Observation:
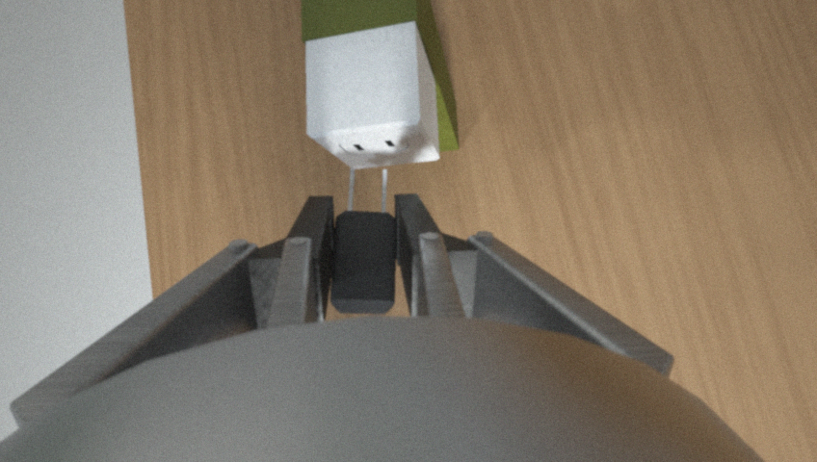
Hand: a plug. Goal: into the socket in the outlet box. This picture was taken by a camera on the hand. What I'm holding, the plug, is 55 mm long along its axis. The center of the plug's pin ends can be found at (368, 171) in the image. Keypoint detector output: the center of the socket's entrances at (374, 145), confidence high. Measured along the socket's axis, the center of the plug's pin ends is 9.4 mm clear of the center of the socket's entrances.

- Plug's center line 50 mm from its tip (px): (363, 296)
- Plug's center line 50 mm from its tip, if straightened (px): (373, 298)
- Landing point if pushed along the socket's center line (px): (367, 149)
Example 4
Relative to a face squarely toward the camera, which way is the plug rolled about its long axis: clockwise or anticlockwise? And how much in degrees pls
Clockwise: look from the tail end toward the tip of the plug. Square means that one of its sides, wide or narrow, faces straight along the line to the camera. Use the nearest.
Anticlockwise, 1°
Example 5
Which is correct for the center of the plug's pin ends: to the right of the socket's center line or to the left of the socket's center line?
Left
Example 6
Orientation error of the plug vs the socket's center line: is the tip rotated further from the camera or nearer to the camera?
Further
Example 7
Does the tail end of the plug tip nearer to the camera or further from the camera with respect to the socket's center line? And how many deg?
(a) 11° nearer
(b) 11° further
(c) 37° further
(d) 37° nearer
a
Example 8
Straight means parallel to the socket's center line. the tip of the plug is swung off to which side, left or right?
right
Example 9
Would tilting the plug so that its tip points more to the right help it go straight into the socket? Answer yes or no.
no
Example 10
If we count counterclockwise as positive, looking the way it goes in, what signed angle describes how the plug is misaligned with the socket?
-18°
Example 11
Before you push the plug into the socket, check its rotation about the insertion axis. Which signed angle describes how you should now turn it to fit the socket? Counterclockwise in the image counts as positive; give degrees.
+18°
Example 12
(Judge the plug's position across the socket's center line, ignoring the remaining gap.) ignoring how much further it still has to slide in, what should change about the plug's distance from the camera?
make it closer
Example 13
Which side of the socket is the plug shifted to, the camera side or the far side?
The far side, 4.1 mm.
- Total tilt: 12°
